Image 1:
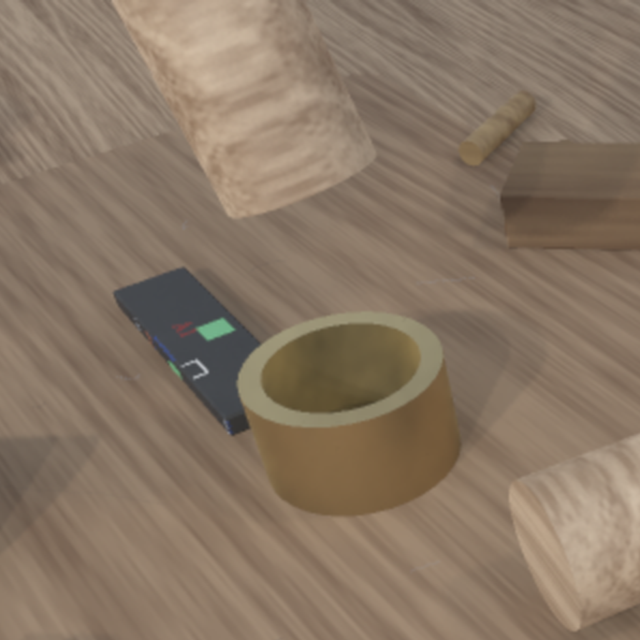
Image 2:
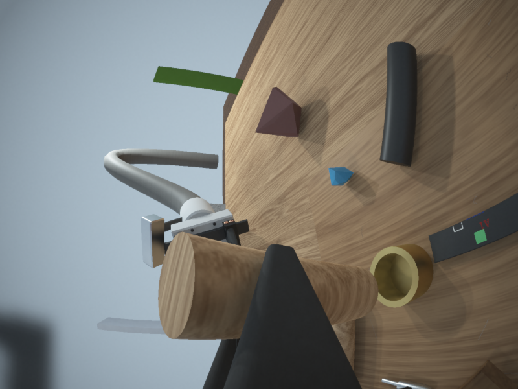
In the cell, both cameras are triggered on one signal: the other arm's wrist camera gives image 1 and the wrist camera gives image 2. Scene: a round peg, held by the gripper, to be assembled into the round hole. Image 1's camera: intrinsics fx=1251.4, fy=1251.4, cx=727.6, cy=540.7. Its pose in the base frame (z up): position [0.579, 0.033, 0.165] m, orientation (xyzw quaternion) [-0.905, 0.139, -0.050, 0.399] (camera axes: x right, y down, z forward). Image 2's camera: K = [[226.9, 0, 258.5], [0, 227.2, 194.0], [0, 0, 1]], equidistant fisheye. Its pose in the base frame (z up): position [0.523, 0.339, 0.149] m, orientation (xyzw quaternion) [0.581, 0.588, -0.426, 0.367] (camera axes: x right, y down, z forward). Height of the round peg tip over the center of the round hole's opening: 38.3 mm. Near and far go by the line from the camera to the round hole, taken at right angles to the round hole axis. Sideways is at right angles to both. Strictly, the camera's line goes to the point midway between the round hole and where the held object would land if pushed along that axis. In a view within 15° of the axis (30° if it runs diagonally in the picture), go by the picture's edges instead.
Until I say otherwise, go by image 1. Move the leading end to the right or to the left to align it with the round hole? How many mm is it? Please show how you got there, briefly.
Leading end at (303, 183), round hole at (341, 366)
Gap along the axis ≈ 38.3 mm
Pushed straight in, it lands at (350, 359)
Its miss has a component of 10.1 px to the right
Scale that way ≈ 5.14 px/mm
Offset = 10.1 / 5.14 = 2.0 mm
Final answer: left, 2.0 mm

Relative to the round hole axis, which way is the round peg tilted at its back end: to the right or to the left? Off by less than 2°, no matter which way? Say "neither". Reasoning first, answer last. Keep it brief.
Leading end at (303, 183)
30 mm back along its center line: (218, 14)
If it were straight, that would be at (257, 14)
The difference has a component of 39.1 px to the left
At about 6.25 px/mm, that's 39.1 / 6.25 = 6.3 mm
Its back end leans asin(6.3 / 30) = 12° that way, so its leading end points to the right
Final answer: left

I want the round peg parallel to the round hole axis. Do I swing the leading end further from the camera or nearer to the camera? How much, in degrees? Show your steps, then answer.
If it were straight, the round peg would be seen about 65° from end-on
It's seen about 81° from end-on
Its back end leans 81 - 65 = 16° further from the camera, so its leading end points nearer to the camera
Final answer: further, 16°
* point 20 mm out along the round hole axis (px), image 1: (317, 278)
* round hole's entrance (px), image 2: (392, 277)
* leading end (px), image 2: (353, 292)
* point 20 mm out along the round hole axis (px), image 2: (373, 283)
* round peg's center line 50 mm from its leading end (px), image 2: (289, 294)
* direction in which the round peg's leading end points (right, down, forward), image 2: [0.77, 0.30, 0.56]
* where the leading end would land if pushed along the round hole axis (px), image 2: (394, 280)
